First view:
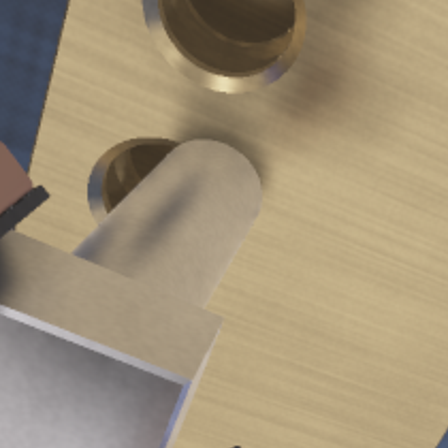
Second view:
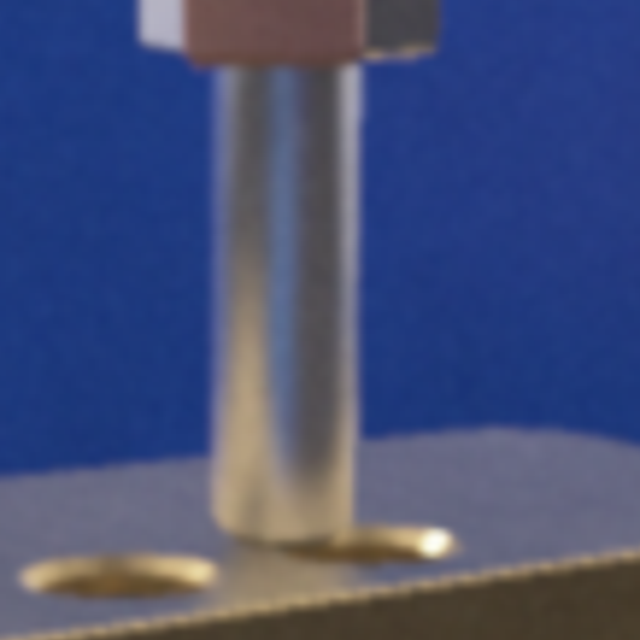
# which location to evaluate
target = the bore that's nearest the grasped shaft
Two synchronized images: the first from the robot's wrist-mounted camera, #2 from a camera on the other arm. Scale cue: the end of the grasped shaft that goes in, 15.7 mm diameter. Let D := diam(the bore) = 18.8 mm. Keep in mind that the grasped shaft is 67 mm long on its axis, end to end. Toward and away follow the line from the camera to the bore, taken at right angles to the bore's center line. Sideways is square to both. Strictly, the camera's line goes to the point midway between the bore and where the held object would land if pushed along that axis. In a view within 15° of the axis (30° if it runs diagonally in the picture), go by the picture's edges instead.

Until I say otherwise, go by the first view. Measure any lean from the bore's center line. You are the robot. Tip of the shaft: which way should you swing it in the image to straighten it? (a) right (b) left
b

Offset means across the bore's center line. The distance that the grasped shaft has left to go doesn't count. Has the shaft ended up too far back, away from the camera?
No

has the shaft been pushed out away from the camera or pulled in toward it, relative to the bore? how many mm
pulled in toward the camera, 7.3 mm

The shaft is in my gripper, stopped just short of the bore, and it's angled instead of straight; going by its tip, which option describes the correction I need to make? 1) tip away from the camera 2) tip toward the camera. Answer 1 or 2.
2

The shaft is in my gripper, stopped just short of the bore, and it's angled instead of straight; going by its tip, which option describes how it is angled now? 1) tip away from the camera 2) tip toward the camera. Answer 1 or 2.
1

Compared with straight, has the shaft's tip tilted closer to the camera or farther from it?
Farther from the camera.

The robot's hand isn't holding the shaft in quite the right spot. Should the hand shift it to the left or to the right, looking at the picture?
It should shift it to the left.
